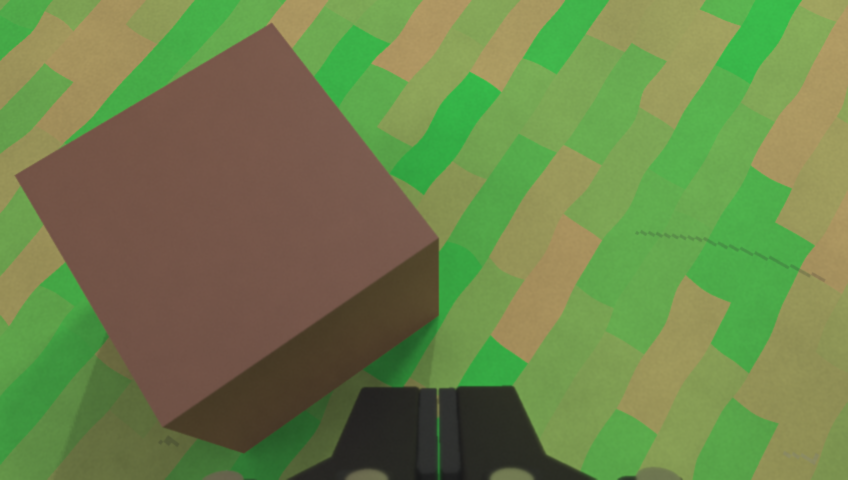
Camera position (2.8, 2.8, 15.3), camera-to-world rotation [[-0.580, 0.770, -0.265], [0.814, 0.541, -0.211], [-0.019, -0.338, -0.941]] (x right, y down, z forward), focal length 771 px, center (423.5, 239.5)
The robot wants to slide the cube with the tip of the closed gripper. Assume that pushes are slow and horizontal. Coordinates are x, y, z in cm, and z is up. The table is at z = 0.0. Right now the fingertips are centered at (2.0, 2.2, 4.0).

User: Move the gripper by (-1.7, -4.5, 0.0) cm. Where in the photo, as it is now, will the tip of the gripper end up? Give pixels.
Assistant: (272, 188)

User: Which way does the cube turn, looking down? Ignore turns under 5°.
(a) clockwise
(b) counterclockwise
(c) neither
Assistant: b
